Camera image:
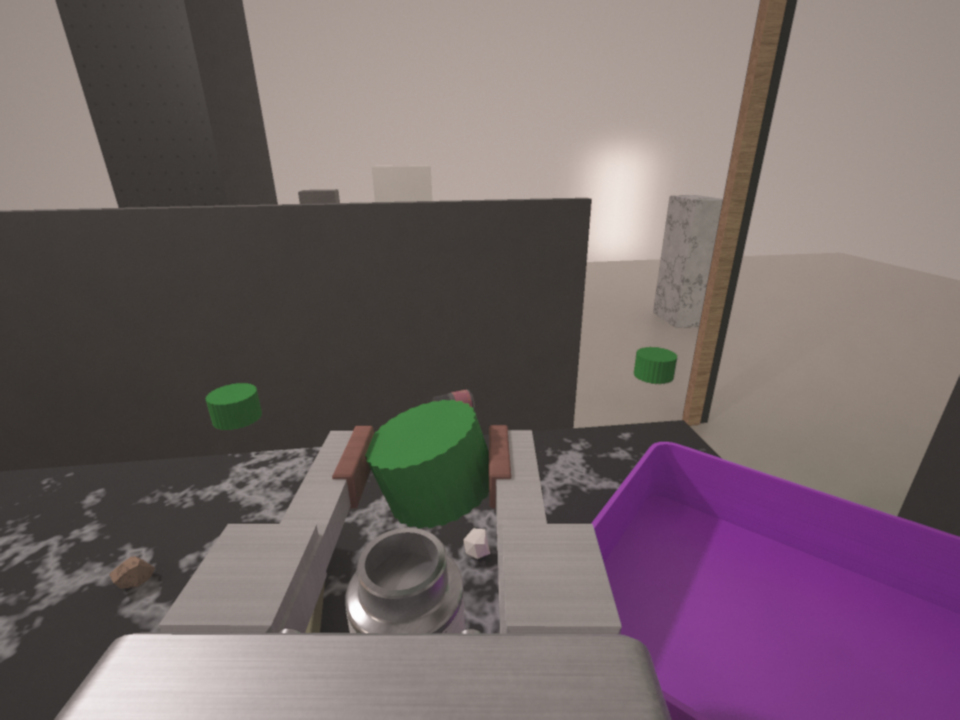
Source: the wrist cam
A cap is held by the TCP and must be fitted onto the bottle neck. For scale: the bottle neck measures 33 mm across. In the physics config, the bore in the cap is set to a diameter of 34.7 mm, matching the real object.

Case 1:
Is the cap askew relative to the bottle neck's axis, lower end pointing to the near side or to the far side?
near side
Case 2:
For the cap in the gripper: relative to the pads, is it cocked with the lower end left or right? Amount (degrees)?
17 deg right
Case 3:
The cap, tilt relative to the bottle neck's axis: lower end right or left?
right
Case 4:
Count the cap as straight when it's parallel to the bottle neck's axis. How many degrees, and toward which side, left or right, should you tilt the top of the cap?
16 degrees, right
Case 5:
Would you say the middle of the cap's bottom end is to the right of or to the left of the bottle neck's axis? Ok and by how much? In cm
1.70 cm right
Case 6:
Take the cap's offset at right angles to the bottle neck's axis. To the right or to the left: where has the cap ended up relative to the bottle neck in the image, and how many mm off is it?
To the right, 17.0 mm
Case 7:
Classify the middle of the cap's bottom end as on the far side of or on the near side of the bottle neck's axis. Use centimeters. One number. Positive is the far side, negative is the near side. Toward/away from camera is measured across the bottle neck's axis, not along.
0.64
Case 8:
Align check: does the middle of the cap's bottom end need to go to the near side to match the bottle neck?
yes
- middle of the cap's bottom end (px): (443,487)
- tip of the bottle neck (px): (402,559)
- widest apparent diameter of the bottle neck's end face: 88 px
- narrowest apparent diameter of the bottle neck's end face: 66 px
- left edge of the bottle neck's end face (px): (358,565)
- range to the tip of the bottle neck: 19.1 cm
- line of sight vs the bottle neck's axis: 44 deg
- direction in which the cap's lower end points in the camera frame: [0.30, 0.88, 0.38]
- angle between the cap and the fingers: 91 deg
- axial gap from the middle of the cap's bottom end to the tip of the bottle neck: 2.54 cm
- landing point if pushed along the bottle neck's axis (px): (446,540)
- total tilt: 17 deg
